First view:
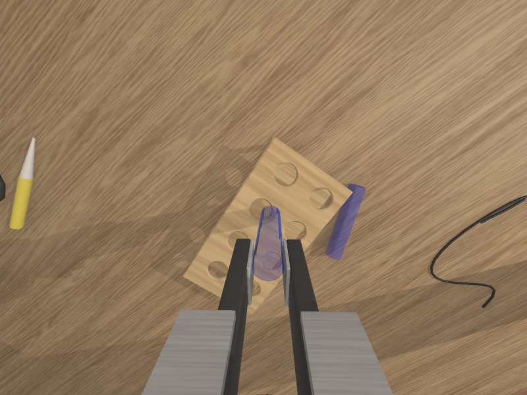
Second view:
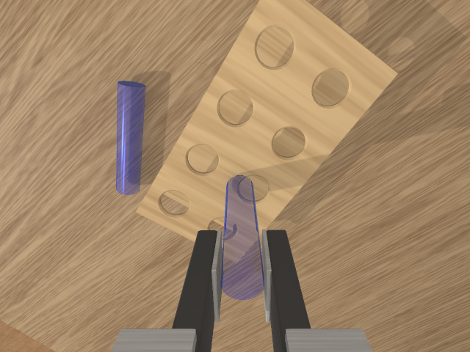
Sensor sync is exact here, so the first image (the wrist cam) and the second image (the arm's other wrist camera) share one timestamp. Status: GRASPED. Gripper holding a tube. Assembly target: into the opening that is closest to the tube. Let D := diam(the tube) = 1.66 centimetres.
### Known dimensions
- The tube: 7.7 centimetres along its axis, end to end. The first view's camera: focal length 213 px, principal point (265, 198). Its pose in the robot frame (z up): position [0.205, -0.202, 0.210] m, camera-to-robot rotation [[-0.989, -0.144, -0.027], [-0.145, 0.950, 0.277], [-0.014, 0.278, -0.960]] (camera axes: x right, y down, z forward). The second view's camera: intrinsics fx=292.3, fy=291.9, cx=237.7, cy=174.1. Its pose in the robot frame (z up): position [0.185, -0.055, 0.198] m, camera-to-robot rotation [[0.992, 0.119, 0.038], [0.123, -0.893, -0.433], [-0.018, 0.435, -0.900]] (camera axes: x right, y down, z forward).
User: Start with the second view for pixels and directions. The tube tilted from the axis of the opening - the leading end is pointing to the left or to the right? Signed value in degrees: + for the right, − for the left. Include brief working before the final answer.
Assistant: Leading end at (239, 186)
50 mm back along its center line: (241, 238)
If it were straight, that would be at (238, 237)
The difference has a component of 2.9 px to the right
At about 2.17 px/mm, that's 2.9 / 2.17 = 1.3 mm
Its rear end leans asin(1.3 / 50) = 1° that way, so its leading end points to the left
So: -1
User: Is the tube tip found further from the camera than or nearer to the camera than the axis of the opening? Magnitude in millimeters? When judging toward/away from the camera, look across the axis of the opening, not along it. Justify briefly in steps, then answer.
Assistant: The second view: leading end at (239, 186), opening at (253, 189)
The first view: leading end at (270, 214), opening at (260, 209)
Let g be the gap along the axis, d the offset away from the second view's camera, and s the offset to the right in the second view
s ≈ -8.6 mm
In the second view it looks -2.6 mm out along the axis: 0.48 g + 0.87 d + 0.04 s = -2.6
In the first view it looks 2.8 mm out along the axis: 0.33 g - 0.94 d + 0.11 s = 2.8
Solving: g = 1.5 mm, d = -3.4 mm
So: 3.4 mm nearer
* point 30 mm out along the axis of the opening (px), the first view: (259, 223)
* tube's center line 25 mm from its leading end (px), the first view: (270, 225)
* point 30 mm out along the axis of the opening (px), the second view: (255, 217)
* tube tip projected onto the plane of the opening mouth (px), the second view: (239, 185)
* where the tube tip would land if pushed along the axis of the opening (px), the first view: (270, 213)
